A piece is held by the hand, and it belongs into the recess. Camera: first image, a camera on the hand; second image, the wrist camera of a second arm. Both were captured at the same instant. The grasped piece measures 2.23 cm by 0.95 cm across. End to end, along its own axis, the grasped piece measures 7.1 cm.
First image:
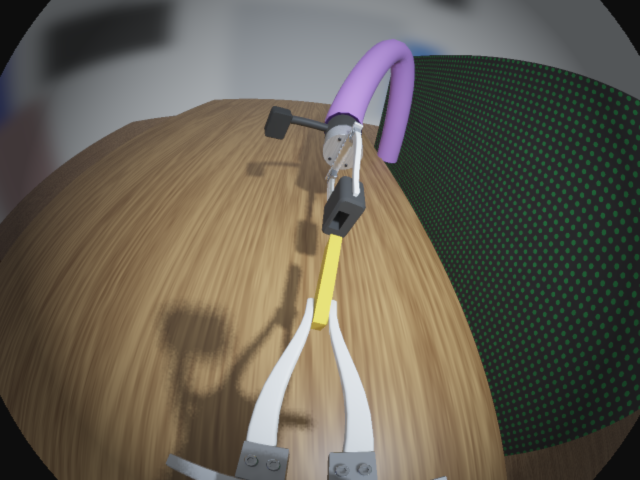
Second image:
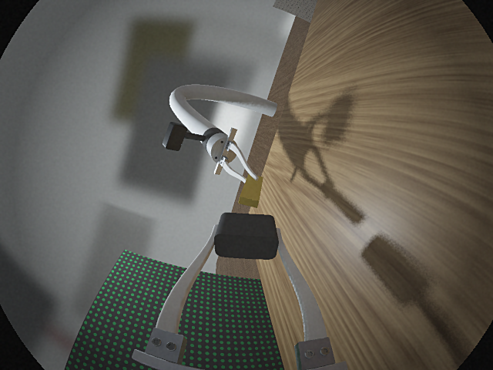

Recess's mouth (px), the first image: (338, 220)
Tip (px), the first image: (333, 243)
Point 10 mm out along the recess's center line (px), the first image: (338, 228)
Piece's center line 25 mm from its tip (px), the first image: (328, 269)
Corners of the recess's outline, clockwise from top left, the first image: (338, 210), (349, 214), (338, 230), (328, 227)
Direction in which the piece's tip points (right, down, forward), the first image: [0.17, -0.79, 0.60]
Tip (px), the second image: (248, 202)
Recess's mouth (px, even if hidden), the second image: (248, 220)
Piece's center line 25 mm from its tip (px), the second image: (251, 192)
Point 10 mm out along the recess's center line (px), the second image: (248, 215)
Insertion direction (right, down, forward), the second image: [-0.01, 0.35, -0.94]
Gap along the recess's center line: 29.6 mm
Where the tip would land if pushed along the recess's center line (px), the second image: (247, 216)
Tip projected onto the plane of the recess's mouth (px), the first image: (334, 218)
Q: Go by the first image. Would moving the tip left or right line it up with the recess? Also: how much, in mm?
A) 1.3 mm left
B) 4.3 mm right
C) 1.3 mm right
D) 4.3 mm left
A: B
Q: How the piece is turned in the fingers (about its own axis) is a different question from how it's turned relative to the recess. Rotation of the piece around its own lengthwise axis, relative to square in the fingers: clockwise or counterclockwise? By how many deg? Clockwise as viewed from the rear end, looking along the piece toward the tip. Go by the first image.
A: 11° clockwise
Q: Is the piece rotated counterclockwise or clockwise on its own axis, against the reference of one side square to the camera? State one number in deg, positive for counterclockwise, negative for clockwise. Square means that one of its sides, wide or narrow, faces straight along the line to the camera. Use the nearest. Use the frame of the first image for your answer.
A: -8
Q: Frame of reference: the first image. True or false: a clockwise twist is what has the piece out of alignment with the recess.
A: False
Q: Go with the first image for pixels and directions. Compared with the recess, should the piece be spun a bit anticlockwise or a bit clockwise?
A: clockwise
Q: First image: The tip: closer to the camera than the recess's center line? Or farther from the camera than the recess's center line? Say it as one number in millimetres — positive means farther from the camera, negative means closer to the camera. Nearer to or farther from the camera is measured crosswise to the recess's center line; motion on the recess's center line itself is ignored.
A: -2.9
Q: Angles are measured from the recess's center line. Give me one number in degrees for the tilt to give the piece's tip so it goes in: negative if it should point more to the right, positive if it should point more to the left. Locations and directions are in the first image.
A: +6°
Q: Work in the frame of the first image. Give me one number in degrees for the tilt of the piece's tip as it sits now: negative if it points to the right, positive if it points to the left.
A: -6°
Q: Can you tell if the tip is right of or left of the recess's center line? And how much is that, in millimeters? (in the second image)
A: 1.0 mm left
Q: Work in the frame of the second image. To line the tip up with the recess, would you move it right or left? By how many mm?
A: 1.0 mm right
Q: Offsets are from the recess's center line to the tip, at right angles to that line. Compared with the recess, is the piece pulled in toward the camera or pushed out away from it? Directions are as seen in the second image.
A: Pulled in
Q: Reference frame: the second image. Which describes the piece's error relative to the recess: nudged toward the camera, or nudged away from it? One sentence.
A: It's nudged toward the camera.
